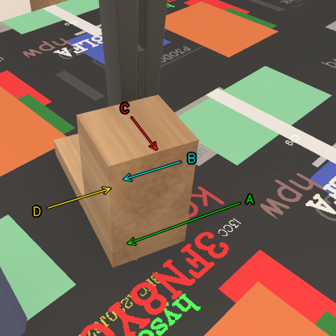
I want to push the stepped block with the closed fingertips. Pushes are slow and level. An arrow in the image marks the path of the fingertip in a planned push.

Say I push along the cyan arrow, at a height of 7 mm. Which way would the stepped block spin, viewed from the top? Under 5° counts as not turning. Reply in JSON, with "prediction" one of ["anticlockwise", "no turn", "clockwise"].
{"prediction": "anticlockwise"}
